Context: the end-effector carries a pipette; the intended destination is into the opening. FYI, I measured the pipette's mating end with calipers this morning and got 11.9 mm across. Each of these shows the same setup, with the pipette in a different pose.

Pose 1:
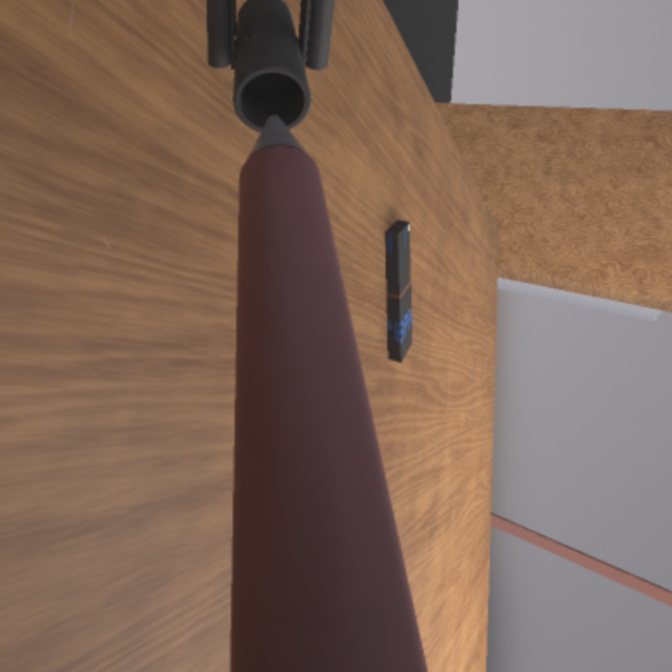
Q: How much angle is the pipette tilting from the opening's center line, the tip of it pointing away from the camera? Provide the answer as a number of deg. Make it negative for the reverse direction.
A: 0
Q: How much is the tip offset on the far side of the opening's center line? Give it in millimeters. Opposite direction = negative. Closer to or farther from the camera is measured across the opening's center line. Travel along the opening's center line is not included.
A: 0
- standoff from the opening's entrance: 7 mm

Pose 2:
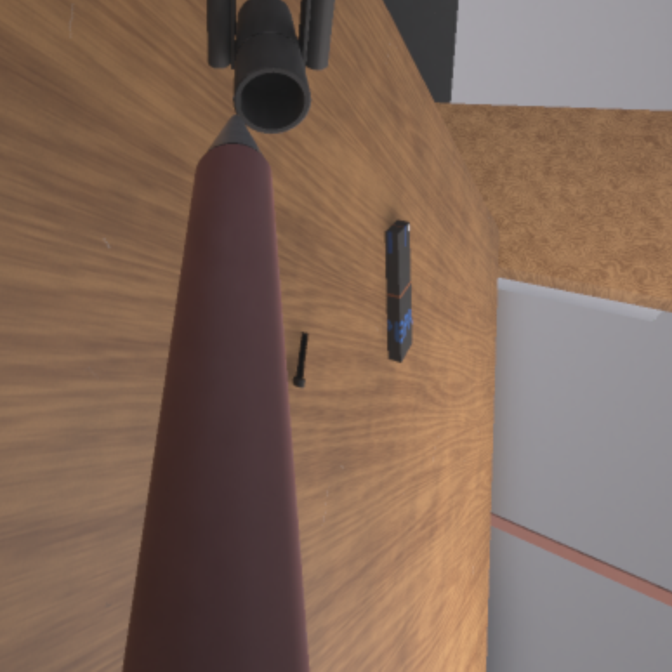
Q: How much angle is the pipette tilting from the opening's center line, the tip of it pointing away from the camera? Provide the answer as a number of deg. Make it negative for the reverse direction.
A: 0
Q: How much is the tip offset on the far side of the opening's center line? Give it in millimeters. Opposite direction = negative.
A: 2
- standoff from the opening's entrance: 3 mm

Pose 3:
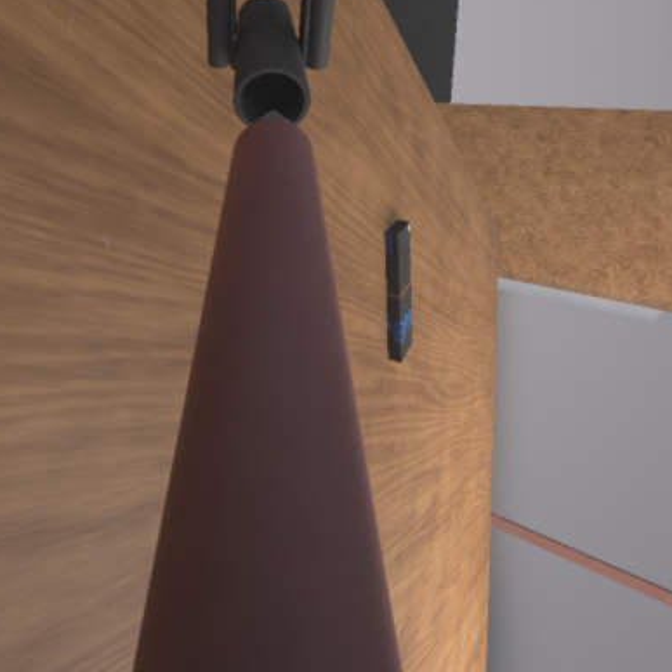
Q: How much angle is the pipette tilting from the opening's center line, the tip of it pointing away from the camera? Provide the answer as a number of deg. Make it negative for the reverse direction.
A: 11
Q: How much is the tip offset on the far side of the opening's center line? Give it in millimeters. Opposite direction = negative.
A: 0
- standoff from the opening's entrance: 6 mm

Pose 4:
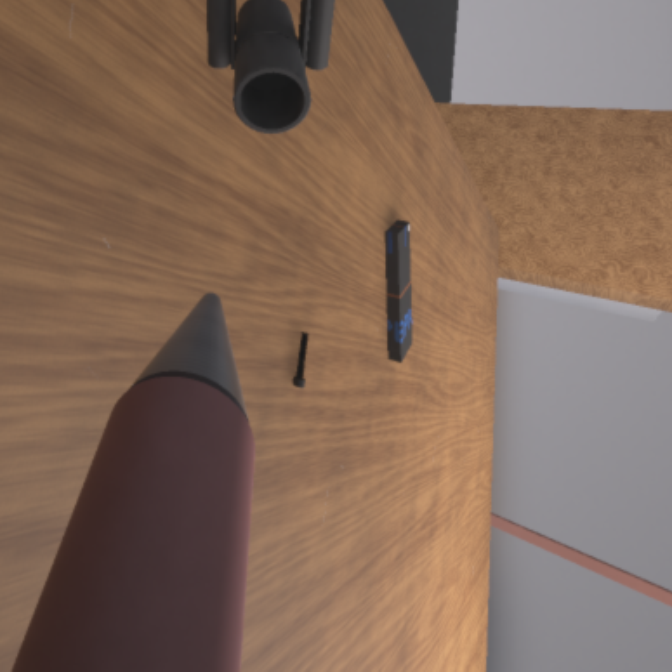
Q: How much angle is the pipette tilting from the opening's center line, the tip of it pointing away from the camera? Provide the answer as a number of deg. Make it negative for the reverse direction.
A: 13
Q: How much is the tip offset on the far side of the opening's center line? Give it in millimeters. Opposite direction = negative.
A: 1
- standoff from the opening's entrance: 46 mm

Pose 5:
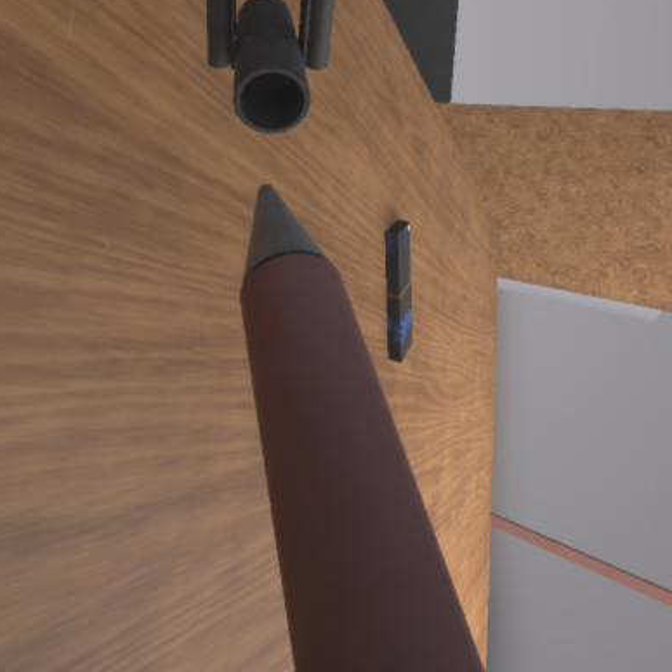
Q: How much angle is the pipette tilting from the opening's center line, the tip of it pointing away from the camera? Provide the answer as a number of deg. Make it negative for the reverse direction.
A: -5
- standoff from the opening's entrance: 27 mm

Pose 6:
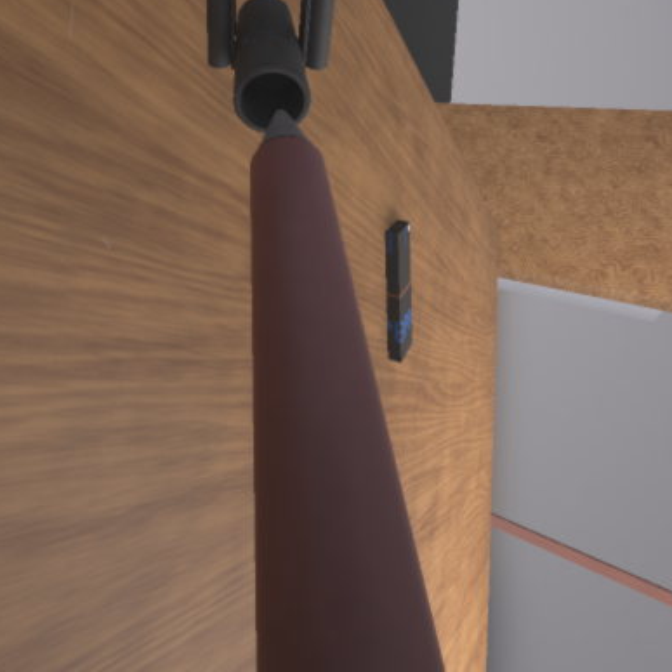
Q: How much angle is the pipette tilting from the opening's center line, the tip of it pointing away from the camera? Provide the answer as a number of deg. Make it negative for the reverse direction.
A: 0
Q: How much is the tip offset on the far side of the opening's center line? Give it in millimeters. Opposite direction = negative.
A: 3
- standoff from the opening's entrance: 1 mm

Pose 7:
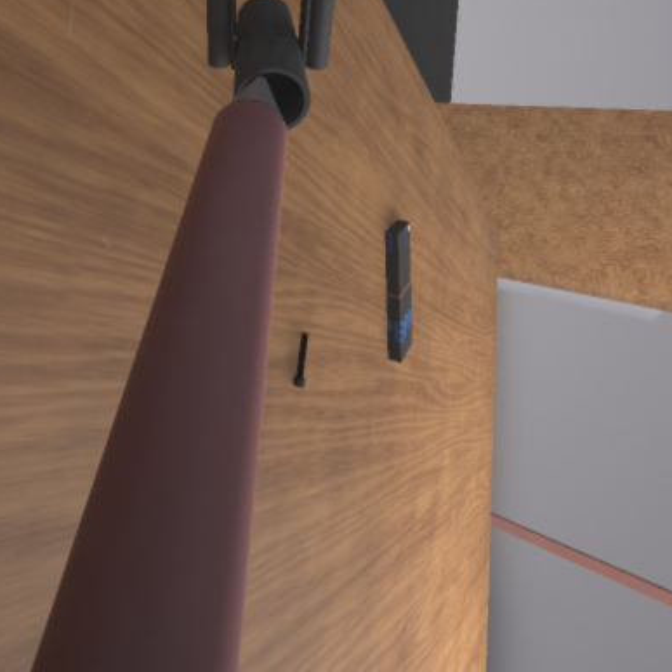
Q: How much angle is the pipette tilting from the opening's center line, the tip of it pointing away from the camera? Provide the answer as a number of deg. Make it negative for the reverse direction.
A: -2
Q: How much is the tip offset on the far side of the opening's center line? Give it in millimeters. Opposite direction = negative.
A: -5
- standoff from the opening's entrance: 0 mm

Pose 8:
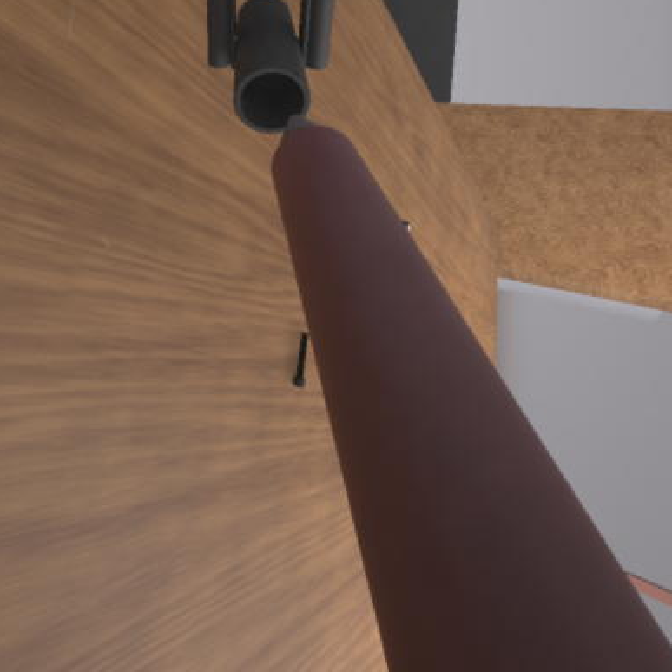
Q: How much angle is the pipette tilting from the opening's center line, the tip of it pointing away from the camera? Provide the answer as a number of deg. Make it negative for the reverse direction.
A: 9
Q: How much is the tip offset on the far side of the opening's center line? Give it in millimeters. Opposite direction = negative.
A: -2
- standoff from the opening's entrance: 12 mm
